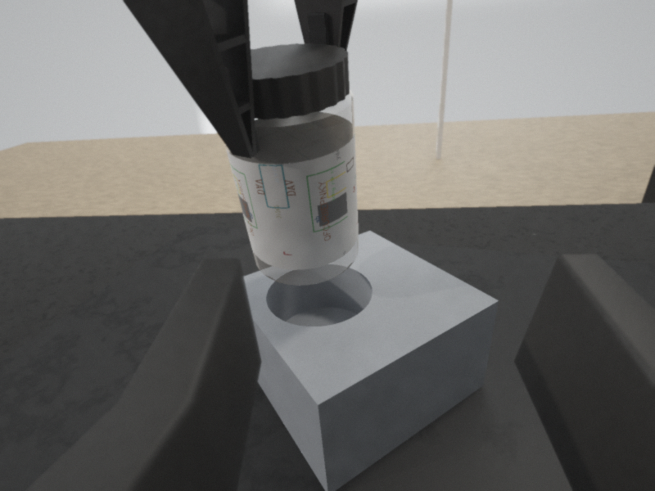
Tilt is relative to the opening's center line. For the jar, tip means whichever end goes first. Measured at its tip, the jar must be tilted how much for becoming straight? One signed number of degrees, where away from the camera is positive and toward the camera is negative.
-10°

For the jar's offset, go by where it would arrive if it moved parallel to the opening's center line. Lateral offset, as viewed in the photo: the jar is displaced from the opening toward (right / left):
Left

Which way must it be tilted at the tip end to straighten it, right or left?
left

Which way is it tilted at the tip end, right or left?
right

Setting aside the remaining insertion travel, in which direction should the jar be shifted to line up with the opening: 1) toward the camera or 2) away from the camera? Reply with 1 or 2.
1

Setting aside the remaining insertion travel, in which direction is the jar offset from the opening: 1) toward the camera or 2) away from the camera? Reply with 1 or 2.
2
